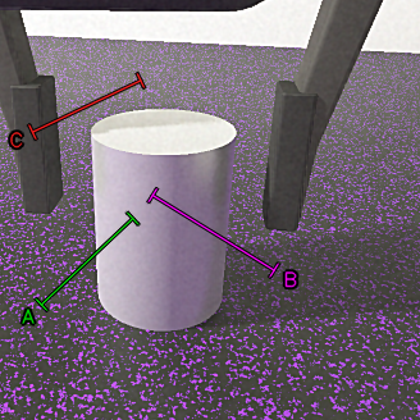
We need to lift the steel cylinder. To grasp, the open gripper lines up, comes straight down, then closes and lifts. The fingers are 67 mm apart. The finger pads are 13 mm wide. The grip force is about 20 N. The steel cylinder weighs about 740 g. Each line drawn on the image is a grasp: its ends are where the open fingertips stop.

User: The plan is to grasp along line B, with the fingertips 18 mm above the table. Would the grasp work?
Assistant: No
